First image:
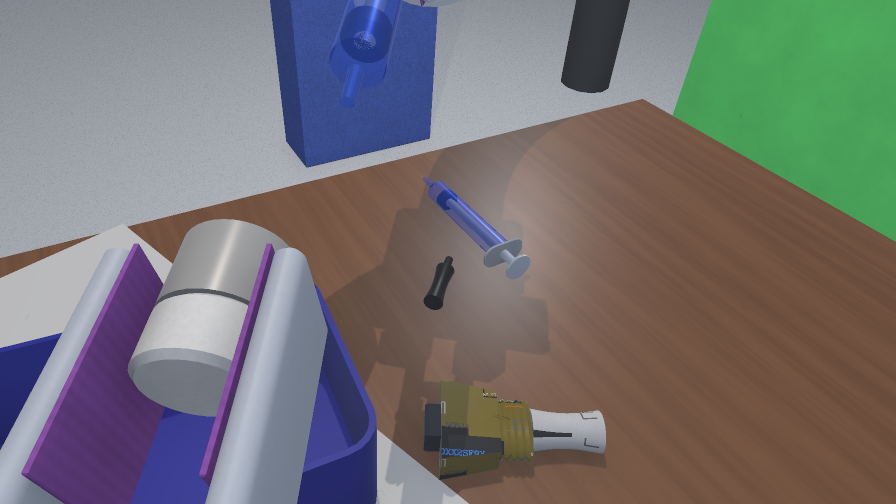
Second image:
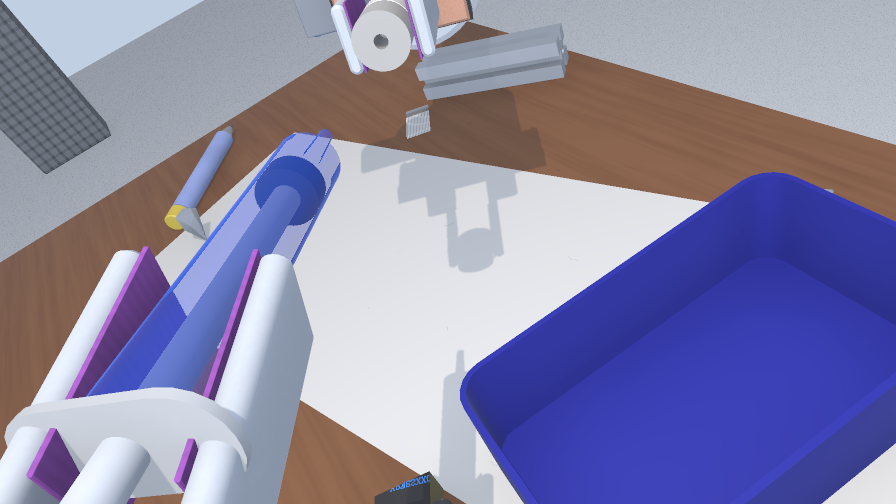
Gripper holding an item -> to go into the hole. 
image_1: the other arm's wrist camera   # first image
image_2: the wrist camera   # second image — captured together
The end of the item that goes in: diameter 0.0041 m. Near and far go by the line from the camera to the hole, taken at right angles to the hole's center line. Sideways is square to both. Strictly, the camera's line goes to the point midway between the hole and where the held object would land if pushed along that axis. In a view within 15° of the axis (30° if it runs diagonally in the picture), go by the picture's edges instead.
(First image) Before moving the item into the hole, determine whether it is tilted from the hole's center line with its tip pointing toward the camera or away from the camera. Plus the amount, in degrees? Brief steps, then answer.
Tip at [347, 102]
30 mm back along its center line: [367, 32]
If it were straight, that would be at [363, 35]
The difference has a component of 4.7 px toward the camera
At about 3.46 px/mm, that's 4.7 / 3.46 = 1.4 mm
Its back end leans asin(1.4 / 30) = 3° that way, so its tip points away from the camera
Answer: Away, 3 degrees
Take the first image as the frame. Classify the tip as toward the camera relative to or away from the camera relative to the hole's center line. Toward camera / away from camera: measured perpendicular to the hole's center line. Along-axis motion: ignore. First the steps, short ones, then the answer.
The first image: tip at [347, 102], hole at [241, 258]
The second image: tip at [325, 135], hole at [381, 41]
Let g be the gap along the axis, d the offset away from the first image's camera, and s the offset to the right in the first image
s ≈ 10.7 mm
In the first image it looks 40.9 mm out along the axis: 0.8 g - 0.6 d + 0.04 s = 40.9
In the second image it looks -3.0 mm across the axis (right is positive): 0.9 d - 0.43 s = -3.0
Solving: g = 51.9 mm, d = 1.8 mm
Answer: Away
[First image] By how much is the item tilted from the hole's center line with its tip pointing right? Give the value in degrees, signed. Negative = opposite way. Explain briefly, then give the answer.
Tip at [347, 102]
30 mm back along its center line: [367, 32]
If it were straight, that would be at [363, 35]
The difference has a component of 2.2 px right
At about 3.94 px/mm, that's 2.2 / 3.94 = 0.6 mm
Its back end leans asin(0.6 / 30) = 1° that way, so its tip points left
Answer: -1
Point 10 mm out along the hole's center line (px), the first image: [256, 214]
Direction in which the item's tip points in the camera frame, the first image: [-0.07, 0.77, -0.63]
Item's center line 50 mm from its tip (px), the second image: [254, 248]
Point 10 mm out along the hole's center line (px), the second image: [376, 51]
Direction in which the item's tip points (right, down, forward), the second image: [0.07, -0.55, 0.83]
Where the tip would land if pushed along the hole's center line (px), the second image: [359, 67]
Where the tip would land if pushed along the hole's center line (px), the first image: [303, 280]
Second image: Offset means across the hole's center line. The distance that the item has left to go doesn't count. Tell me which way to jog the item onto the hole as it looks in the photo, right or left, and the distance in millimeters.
Right, 2.8 millimeters
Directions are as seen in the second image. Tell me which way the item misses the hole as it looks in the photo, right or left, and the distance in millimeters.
Left, 2.8 millimeters
